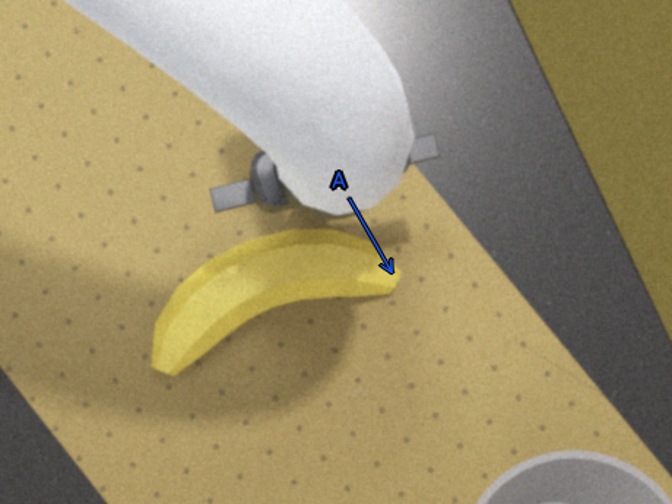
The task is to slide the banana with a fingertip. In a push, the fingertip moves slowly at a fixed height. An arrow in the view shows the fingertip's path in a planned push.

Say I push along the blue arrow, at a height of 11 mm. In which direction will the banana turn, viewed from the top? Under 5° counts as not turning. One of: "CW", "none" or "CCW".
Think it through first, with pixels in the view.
The push goes from (349, 198) to (391, 272).
In the view, it goes mostly down.
The center of mass is at (264, 285).
The push's line passes right of the center of mass.
Pushing down, right of the center of mass, turns it clockwise.
Answer: CW
